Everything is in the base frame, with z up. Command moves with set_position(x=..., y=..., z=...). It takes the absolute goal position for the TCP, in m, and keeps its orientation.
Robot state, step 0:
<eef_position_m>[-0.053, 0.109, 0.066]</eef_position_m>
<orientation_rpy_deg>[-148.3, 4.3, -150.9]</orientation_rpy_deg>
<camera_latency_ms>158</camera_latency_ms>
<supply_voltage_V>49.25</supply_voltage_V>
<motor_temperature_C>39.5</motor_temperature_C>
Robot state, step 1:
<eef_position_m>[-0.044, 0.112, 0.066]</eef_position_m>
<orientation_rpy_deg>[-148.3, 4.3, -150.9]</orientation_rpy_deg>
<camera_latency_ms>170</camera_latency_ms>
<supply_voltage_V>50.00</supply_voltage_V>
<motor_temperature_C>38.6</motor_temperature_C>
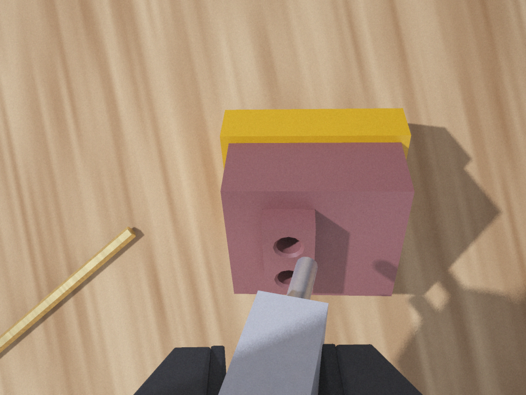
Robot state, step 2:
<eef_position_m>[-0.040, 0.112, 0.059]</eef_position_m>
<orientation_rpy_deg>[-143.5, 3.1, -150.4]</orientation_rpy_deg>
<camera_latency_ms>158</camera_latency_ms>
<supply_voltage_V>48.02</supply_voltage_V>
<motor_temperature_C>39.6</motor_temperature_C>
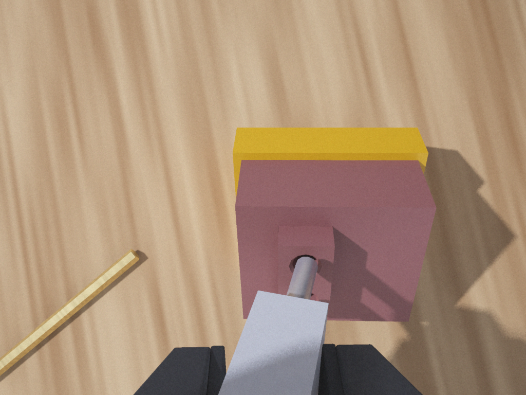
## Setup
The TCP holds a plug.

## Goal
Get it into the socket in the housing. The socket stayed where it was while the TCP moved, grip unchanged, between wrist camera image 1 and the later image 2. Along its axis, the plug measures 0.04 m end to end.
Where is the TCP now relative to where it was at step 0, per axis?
[0.013, 0.003, -0.007]

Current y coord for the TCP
0.112 m

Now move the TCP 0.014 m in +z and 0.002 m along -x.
set_position(x=-0.042, y=0.112, z=0.073)

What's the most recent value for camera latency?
158 ms
